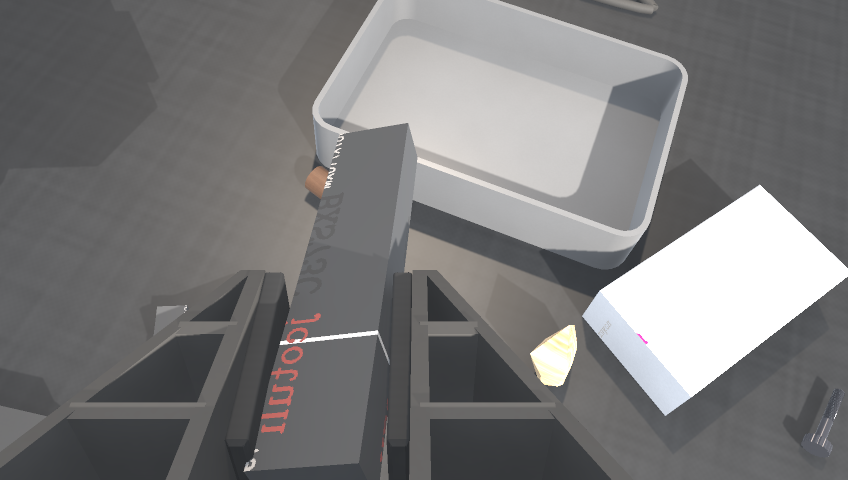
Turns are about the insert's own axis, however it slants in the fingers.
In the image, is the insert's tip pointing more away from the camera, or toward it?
Away

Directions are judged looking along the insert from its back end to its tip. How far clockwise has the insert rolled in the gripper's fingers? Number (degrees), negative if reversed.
-13

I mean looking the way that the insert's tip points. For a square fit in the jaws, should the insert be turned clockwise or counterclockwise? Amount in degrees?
Clockwise, 13°

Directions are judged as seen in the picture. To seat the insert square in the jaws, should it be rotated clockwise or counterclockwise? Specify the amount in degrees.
Clockwise, 13°
